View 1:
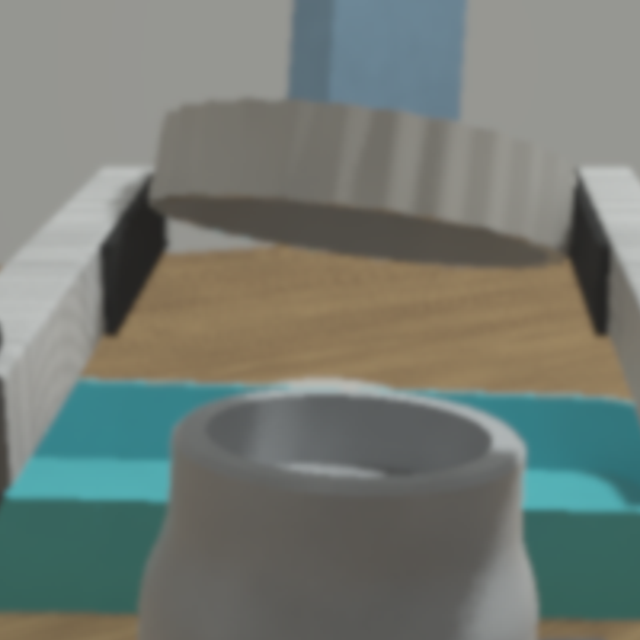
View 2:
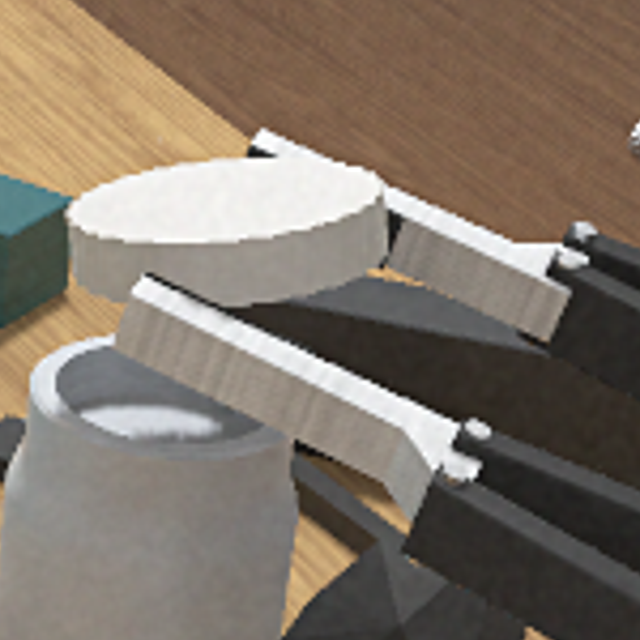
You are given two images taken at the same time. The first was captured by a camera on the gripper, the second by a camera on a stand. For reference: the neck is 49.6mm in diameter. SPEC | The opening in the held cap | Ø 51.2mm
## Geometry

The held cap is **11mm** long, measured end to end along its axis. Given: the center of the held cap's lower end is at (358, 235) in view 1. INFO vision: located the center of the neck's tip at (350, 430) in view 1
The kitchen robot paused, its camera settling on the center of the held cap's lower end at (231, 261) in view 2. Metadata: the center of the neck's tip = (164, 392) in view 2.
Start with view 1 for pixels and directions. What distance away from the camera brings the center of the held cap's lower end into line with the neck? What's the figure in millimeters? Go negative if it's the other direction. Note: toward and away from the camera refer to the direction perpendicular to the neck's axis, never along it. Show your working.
View 1: bottom at (358, 235), neck at (350, 430)
View 2: bottom at (231, 261), neck at (164, 392)
Let g be the gap along the axis, d the offset away from view 1's camera, and s the offset to the right in view 1
s ≈ -0.5 mm
In view 1 it looks 25.1 mm out along the axis: 0.96 g + 0.27 d = 25.1
In view 2 it looks 9.1 mm across the axis (right is positive): -0.97 d + 0.24 s = 9.1
Solving: g = 28.8 mm, d = -9.5 mm
So: +9.5

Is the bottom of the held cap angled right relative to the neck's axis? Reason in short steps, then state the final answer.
Bottom at (358, 235)
10 mm back along its center line: (368, 163)
If it were straight, that would be at (363, 161)
The difference has a component of 5.6 px right
At about 7.37 px/mm, that's 5.6 / 7.37 = 0.8 mm
Its upper end leans asin(0.8 / 10) = 5° that way, so its bottom points left
So: no

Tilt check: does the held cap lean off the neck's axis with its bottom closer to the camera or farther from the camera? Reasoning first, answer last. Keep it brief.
If it were straight, the held cap would be seen about 83° from end-on
It's seen about 97° from end-on
Its upper end leans 97 - 83 = 14° farther from the camera, so its bottom points closer to the camera
So: closer
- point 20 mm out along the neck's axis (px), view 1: (358, 289)
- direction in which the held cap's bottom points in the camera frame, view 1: [-0.12, 0.96, -0.26]
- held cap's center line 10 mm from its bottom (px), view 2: (226, 206)
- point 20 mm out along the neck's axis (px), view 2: (176, 293)
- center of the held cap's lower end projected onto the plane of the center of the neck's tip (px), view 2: (213, 404)
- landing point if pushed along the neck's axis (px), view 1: (345, 450)

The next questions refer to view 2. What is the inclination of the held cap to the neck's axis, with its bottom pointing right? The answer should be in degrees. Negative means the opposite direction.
+13

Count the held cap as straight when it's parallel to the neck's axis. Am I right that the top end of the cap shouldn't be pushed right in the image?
No

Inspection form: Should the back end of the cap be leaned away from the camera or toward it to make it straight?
The back end should be leaned 8° toward the camera.

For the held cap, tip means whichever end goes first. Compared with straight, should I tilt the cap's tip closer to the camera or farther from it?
Farther from the camera.
